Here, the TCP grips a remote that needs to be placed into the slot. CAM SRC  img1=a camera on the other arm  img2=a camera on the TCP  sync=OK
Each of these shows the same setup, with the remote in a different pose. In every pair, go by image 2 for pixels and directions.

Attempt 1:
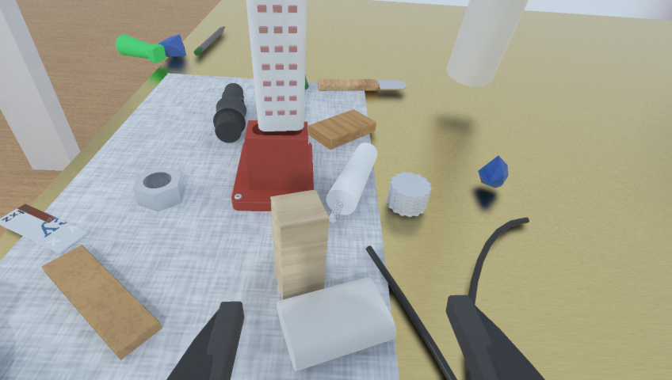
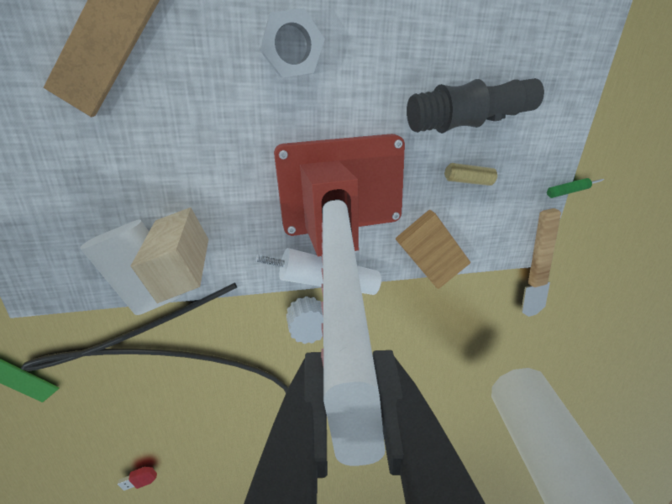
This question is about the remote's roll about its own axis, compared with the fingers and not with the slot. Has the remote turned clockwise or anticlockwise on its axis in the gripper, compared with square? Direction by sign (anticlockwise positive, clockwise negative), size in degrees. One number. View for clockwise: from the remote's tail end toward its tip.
7
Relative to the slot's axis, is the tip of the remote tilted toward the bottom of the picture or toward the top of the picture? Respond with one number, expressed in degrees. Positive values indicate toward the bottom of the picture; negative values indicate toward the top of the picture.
-1
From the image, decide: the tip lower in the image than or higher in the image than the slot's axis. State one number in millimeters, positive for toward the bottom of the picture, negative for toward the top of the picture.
3
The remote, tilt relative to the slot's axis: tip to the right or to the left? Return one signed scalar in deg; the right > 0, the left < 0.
11
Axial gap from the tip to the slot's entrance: 5 mm

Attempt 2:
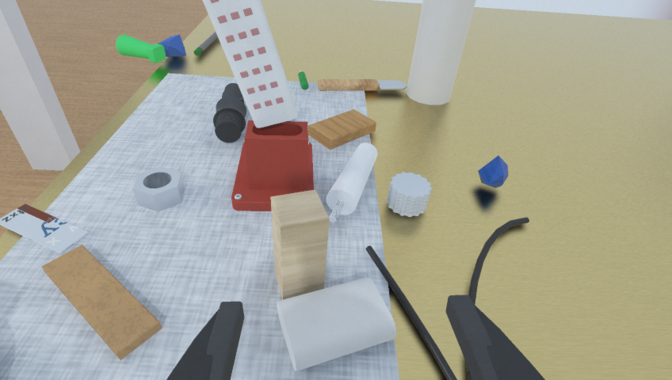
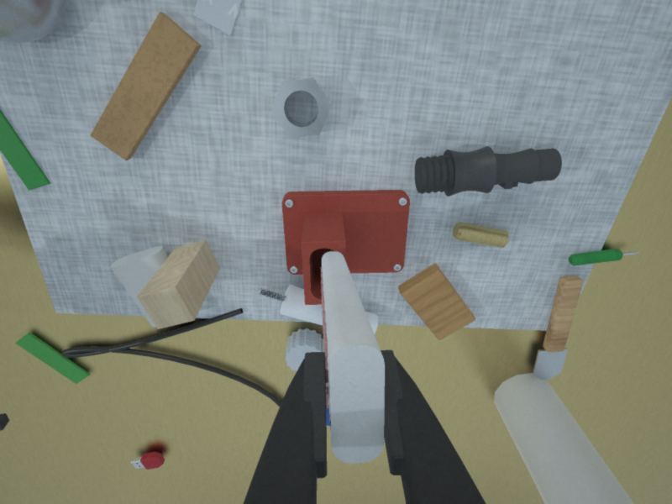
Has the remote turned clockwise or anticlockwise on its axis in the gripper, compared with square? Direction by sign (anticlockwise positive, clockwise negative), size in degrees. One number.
0
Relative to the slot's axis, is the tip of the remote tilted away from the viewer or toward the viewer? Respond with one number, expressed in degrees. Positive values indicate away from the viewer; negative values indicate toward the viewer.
17
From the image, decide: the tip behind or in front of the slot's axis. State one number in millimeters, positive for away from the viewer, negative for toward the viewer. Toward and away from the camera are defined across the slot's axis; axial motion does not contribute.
0
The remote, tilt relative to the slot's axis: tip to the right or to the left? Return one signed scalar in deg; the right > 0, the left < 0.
-2
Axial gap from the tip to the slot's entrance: 5 mm

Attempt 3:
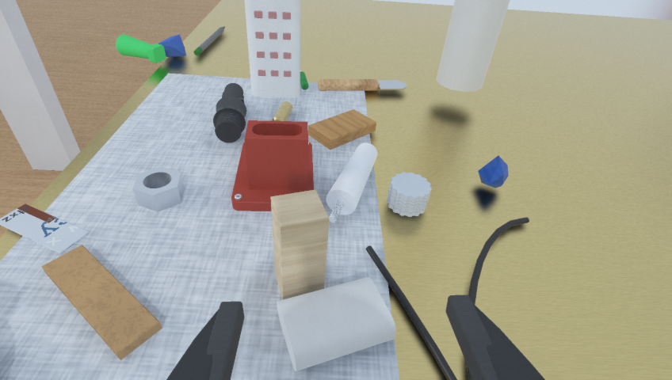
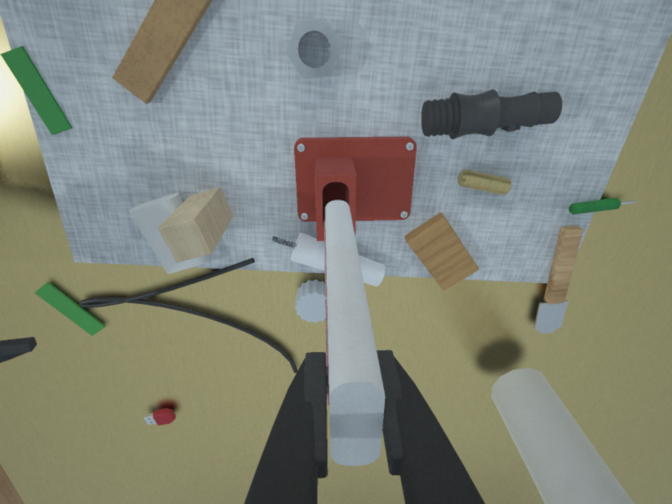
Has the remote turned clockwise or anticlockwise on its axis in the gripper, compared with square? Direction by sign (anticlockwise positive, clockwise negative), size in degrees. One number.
0
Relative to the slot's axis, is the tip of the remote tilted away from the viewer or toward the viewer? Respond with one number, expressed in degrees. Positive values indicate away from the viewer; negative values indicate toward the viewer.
0
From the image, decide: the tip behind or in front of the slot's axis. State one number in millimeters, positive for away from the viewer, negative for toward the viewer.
0
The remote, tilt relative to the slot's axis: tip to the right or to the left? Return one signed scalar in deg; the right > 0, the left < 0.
0
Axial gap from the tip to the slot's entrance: 29 mm

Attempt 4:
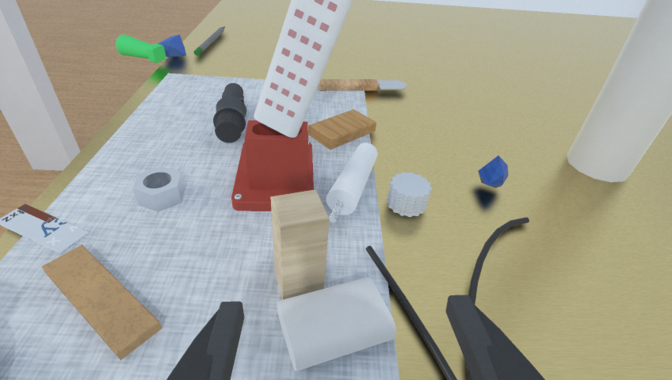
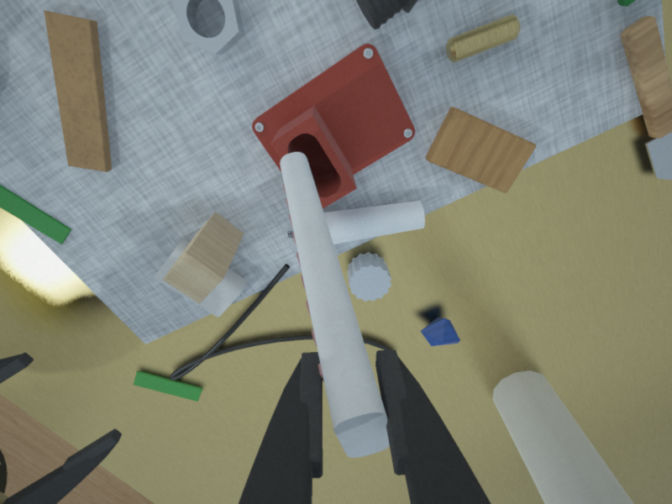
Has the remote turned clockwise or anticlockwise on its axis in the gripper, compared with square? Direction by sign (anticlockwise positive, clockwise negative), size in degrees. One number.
10
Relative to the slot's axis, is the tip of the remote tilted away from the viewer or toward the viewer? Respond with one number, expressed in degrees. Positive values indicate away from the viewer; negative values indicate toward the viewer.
-15
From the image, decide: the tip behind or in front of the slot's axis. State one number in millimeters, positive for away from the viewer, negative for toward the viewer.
6
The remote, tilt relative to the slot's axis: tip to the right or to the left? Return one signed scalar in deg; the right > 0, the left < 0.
-13
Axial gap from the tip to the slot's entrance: 9 mm
